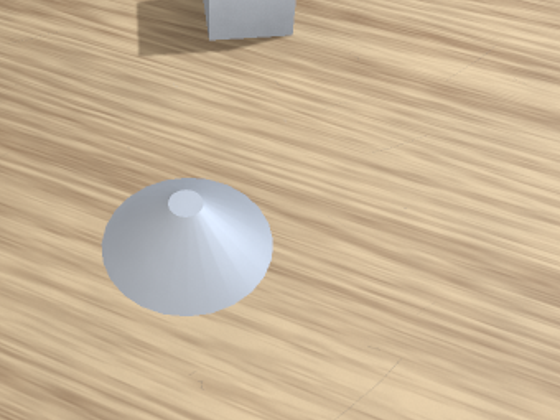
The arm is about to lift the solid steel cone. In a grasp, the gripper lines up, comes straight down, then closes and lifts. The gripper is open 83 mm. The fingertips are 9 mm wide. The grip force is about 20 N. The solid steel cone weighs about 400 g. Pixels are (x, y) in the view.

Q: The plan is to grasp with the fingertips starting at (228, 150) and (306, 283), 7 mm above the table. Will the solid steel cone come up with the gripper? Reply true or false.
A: false
